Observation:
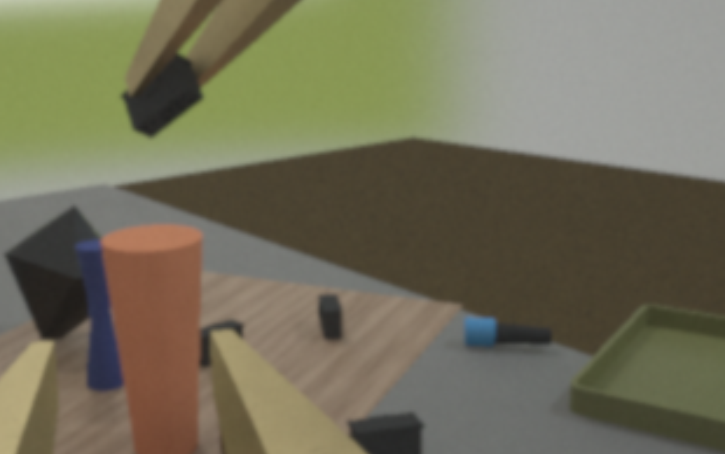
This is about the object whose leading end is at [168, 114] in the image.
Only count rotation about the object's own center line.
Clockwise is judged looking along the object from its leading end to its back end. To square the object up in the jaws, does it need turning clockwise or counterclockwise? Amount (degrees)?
Counterclockwise, 18 degrees
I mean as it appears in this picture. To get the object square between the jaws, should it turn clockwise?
No
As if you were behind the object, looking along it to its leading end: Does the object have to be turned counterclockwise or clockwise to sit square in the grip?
Clockwise
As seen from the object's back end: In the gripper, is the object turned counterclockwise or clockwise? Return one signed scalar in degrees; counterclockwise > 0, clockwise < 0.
18
